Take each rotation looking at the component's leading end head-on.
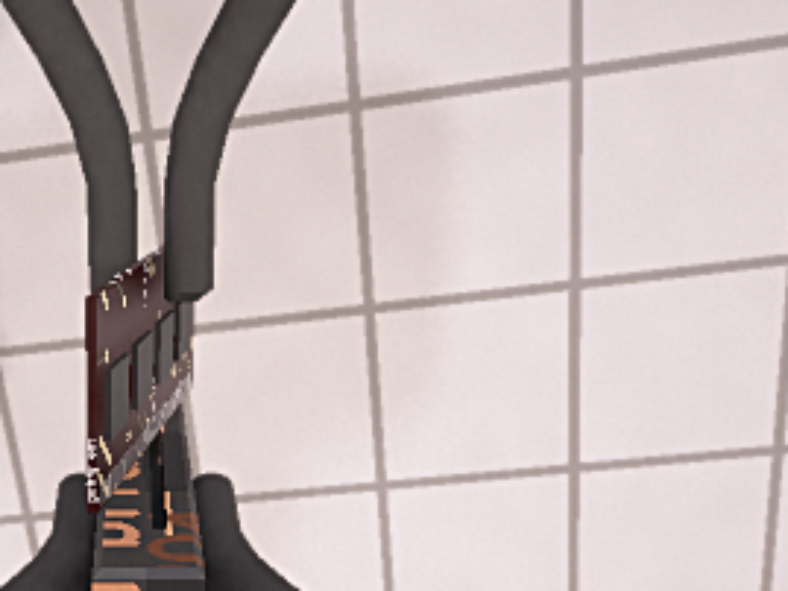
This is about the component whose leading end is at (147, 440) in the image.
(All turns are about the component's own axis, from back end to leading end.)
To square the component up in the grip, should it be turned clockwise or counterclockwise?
clockwise
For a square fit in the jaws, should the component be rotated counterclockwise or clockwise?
clockwise
